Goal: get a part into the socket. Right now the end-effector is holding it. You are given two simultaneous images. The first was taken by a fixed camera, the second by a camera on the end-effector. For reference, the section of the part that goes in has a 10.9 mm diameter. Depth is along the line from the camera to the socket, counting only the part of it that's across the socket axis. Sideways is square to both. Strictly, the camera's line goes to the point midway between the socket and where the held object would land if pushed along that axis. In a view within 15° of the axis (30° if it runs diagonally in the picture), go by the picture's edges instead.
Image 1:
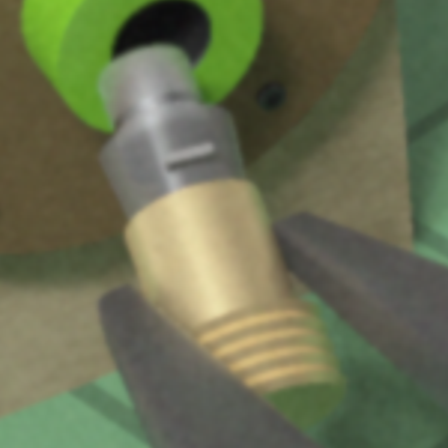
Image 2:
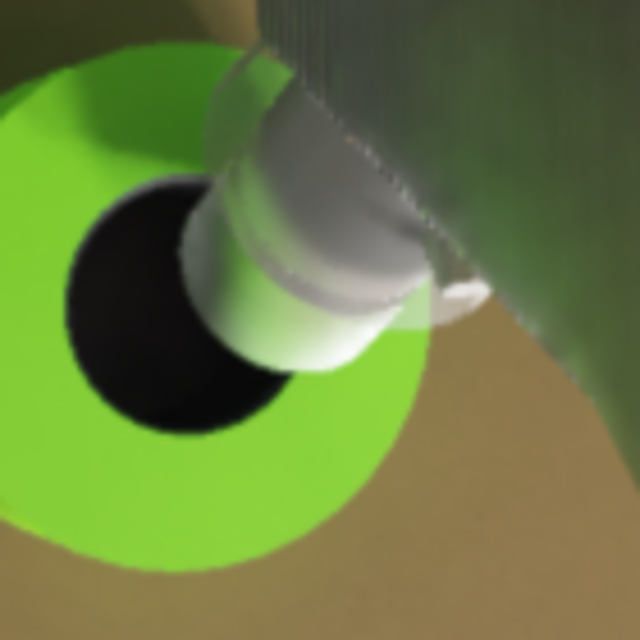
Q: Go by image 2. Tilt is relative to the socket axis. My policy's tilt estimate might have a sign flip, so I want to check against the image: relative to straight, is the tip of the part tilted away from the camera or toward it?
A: The tip is tilted toward the camera.
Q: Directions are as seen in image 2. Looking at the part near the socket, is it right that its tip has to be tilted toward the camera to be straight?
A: No
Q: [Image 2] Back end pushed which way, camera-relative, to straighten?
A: Toward the camera.
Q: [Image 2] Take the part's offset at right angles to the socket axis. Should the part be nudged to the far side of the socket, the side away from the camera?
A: No
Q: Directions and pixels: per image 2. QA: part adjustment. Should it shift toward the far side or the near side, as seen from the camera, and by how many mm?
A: Near side, 4 mm
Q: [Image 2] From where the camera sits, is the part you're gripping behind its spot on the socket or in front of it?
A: Behind
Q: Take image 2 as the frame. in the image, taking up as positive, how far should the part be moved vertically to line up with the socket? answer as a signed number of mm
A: -1 mm
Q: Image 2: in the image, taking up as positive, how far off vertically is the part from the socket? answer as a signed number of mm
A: +1 mm
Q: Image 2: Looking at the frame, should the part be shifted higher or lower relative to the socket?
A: Lower
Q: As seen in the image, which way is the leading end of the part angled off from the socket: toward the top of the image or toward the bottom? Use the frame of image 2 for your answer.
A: bottom
